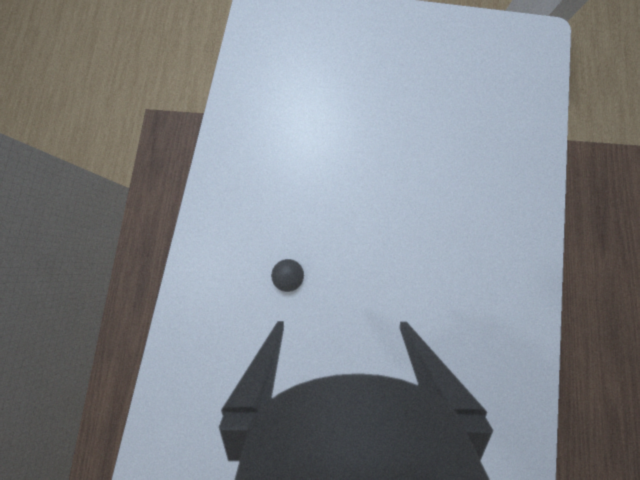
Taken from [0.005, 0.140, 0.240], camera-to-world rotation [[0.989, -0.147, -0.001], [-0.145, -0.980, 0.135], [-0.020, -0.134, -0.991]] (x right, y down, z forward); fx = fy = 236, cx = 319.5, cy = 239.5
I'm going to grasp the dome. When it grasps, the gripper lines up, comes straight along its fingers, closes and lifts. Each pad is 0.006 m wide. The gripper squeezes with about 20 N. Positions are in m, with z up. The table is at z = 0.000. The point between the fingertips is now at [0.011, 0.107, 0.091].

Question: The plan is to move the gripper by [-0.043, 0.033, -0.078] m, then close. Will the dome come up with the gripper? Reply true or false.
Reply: false

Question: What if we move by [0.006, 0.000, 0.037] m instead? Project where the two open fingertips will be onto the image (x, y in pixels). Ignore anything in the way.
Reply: [283, 340] and [439, 341]

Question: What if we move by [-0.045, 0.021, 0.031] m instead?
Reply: [176, 308] and [318, 308]
